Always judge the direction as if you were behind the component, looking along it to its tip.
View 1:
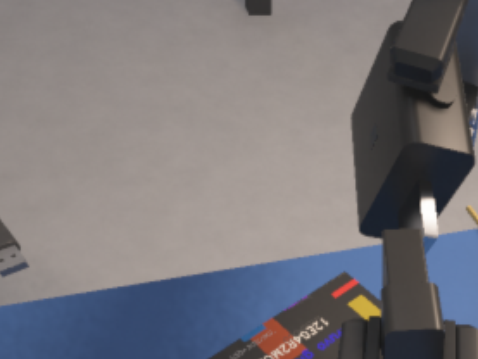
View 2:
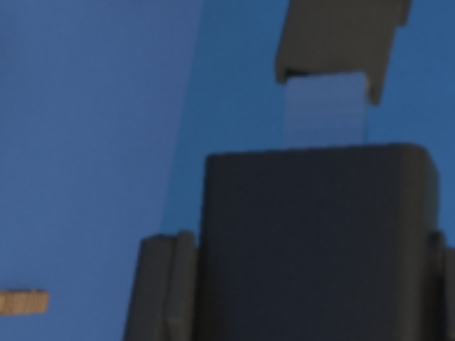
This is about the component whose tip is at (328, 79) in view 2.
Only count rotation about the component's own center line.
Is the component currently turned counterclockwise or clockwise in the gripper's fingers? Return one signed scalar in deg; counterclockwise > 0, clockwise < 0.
19
